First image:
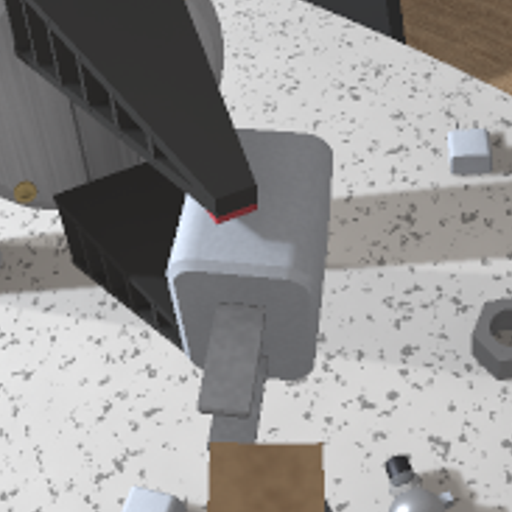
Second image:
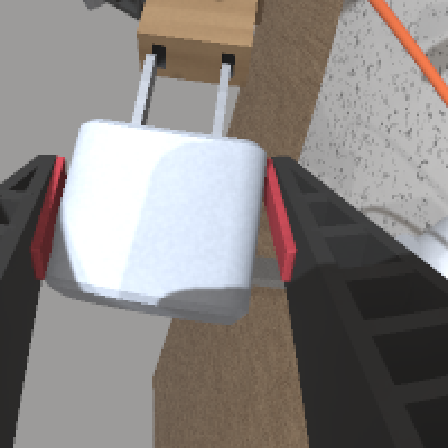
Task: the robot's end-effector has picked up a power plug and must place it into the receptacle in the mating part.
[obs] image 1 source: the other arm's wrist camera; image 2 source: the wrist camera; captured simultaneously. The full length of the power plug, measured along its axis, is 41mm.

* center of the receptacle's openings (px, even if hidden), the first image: (266, 473)
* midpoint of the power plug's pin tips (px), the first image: (226, 435)
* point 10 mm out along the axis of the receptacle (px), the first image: (266, 400)
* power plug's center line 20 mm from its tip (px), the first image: (249, 304)
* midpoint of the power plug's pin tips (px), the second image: (188, 66)
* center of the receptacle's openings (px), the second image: (193, 61)
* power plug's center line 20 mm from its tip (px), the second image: (169, 176)
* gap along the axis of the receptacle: 5.0 mm
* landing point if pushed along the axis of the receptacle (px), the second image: (193, 44)
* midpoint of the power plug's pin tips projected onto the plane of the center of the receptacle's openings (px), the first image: (225, 472)
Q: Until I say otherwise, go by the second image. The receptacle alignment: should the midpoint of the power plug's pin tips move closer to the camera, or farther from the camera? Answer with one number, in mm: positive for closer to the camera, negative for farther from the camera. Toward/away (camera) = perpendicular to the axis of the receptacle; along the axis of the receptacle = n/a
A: -5.0
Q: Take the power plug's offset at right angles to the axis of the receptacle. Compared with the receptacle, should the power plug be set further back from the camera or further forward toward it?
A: Further back
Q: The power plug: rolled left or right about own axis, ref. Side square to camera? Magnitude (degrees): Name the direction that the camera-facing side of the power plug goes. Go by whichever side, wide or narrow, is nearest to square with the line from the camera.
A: 4.2 degrees left
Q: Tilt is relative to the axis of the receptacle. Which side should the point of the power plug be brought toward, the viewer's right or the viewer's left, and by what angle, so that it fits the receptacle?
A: The viewer's right, 1.7°
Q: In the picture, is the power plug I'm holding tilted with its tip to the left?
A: Yes
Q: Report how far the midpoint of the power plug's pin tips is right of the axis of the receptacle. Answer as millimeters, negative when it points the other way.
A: -0.6
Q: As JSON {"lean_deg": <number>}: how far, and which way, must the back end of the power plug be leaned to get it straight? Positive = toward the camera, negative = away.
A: {"lean_deg": 7.4}
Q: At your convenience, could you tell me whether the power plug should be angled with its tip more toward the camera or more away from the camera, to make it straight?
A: Away
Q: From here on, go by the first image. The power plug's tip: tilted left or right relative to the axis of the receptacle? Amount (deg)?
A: 7.5 degrees left
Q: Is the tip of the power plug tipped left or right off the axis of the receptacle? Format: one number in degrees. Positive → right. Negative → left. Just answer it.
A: -7.5
